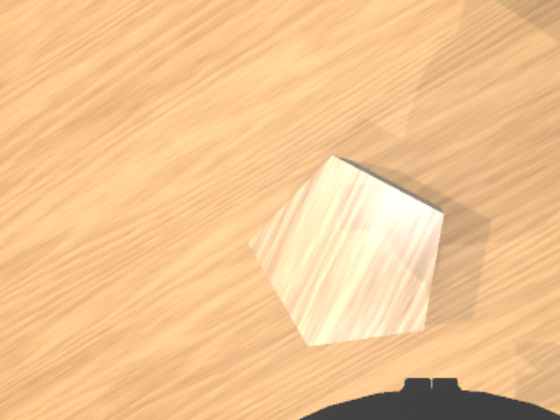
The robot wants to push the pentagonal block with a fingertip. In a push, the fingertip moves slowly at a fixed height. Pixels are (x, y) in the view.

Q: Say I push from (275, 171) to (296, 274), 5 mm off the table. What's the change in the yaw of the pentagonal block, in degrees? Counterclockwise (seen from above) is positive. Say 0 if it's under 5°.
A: 39
